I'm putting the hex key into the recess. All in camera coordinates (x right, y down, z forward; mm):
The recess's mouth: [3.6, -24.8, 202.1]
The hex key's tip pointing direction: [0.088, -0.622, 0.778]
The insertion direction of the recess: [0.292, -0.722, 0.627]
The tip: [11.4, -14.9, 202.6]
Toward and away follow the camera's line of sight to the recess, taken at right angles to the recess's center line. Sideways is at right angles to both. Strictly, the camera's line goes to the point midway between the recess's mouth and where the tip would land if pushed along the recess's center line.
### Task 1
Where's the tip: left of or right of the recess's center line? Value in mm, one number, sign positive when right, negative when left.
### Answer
+10.9
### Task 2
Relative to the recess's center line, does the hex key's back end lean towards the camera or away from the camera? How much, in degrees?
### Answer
Towards, 13°
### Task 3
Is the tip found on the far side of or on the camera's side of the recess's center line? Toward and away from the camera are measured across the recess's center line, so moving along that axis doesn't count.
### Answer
Far side
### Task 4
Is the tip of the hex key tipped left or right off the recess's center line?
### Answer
Left
